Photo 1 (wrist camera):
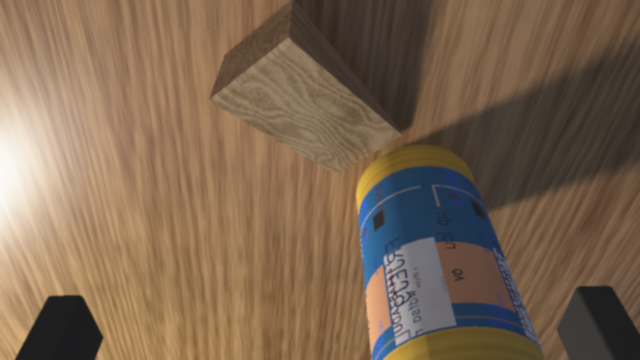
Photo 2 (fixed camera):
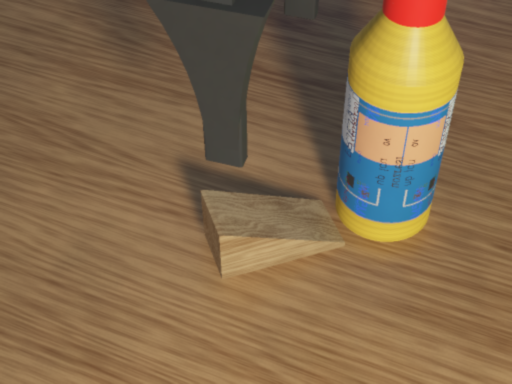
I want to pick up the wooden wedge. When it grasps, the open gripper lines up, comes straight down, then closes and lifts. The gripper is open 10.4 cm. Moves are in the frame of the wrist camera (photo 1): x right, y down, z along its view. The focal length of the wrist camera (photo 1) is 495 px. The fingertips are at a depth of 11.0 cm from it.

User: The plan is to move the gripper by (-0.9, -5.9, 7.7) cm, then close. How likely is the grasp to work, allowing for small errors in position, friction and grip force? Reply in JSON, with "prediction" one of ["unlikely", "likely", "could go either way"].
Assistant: {"prediction": "could go either way"}

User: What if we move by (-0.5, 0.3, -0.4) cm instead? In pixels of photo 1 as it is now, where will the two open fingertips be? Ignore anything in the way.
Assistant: (64, 334) and (550, 326)
